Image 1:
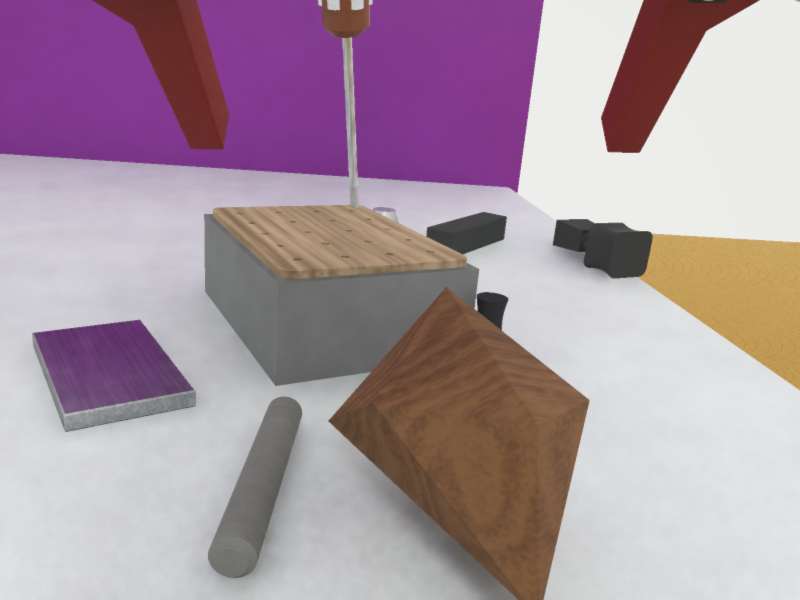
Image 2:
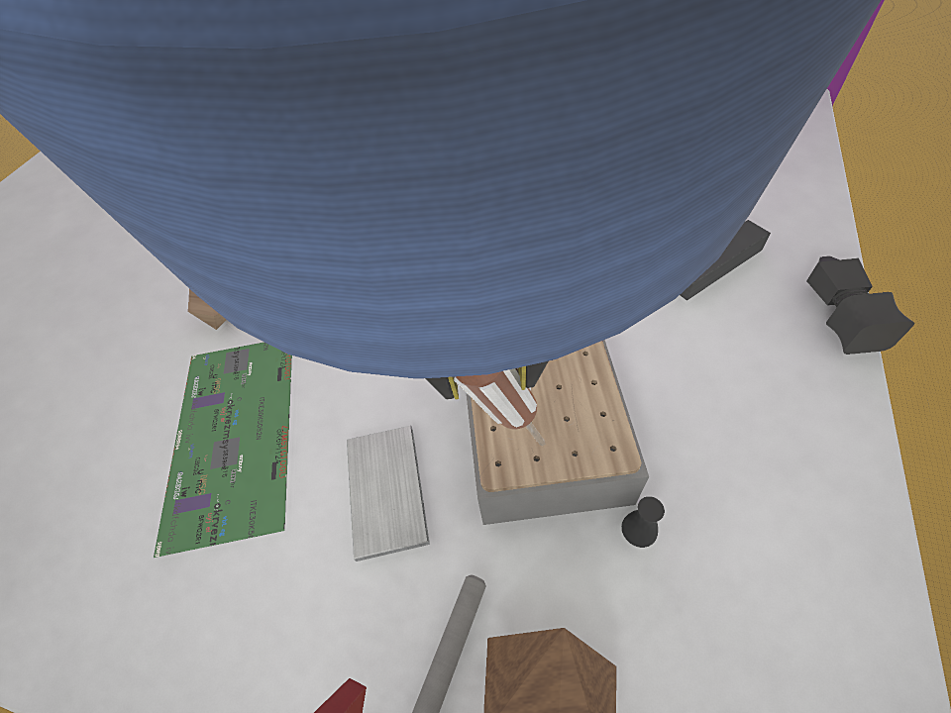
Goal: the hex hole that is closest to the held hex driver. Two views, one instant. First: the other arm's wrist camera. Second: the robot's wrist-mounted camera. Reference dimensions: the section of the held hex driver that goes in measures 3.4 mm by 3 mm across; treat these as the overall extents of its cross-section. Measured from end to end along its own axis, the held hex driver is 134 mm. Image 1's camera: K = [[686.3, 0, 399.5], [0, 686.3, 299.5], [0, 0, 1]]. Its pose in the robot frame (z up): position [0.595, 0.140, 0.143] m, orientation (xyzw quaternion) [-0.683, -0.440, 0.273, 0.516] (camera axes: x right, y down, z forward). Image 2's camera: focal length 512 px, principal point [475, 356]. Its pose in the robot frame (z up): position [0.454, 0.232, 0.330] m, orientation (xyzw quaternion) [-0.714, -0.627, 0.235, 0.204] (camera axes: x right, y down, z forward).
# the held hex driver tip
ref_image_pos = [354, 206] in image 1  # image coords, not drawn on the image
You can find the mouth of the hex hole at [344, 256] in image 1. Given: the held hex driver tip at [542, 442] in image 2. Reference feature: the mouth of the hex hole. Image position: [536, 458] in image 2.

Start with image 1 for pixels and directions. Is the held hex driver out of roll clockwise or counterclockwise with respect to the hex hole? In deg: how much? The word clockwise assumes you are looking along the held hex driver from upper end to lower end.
Can't tell exactly from this view: probably between 31° clockwise and 10° counterclockwise. A closer look or another angle would help.
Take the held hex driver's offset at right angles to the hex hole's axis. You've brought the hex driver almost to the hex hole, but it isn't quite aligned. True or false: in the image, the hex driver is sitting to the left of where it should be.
False
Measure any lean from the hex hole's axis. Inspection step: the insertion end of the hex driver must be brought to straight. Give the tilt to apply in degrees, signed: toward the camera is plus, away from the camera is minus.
18°
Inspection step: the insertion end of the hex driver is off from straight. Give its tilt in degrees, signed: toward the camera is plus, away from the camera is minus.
-18°
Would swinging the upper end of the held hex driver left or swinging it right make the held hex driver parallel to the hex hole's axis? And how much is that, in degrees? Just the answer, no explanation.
right, 5°
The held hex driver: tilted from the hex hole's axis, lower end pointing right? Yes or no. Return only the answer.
yes
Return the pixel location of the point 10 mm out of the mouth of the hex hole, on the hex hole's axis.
[346, 233]
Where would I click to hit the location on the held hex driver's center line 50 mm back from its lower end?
[349, 88]
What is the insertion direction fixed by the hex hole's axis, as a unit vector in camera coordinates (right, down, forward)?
[-0.08, 0.94, 0.32]
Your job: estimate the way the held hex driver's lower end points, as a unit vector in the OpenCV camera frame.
[0.00, 0.80, 0.60]
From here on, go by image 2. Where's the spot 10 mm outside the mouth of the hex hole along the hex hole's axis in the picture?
[536, 450]
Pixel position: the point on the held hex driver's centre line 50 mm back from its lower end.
[525, 421]
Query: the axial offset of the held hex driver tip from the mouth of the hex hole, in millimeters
21.8 mm
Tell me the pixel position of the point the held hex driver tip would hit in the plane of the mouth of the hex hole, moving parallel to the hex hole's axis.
[541, 460]
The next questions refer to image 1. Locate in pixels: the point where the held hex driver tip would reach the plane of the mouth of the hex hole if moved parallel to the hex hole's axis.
[351, 257]
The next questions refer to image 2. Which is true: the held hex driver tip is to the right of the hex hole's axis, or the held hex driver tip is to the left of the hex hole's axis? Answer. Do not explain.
right
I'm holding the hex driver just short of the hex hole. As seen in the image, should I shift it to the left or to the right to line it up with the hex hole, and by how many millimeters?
To the left, 2.8 mm
